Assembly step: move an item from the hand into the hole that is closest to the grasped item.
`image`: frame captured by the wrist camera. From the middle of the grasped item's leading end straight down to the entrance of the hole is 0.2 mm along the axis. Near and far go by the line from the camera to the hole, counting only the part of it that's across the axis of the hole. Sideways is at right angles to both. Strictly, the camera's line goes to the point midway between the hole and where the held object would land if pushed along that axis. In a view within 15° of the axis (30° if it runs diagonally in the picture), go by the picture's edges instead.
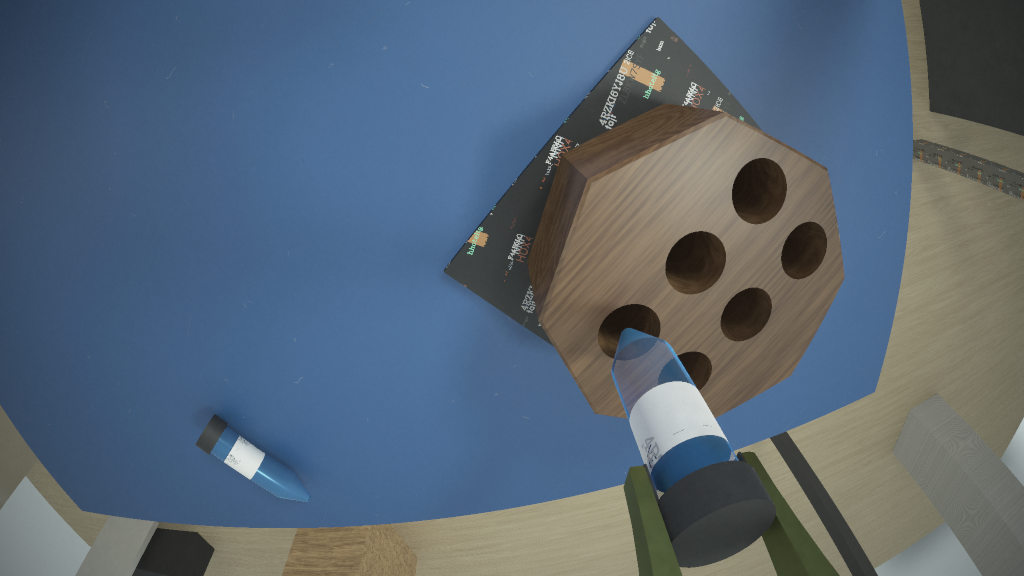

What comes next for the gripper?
Shift the item 1 mm to the right. Then guide it straight in.

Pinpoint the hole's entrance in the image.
x=629, y=333

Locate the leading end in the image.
x=627, y=334

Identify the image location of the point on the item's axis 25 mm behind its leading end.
x=643, y=366

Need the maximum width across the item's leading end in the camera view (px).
15

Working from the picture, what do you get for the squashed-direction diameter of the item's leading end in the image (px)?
12

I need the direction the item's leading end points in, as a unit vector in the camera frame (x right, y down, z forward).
[-0.04, -0.43, 0.90]

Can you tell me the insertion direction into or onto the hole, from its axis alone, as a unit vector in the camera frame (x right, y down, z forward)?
[-0.04, -0.43, 0.90]

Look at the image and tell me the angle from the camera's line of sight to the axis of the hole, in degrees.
36

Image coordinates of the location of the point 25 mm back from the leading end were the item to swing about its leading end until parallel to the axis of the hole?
x=643, y=366

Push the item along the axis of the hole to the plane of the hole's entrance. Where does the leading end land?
x=627, y=334

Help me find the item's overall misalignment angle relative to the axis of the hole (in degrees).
0

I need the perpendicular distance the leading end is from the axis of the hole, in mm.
1
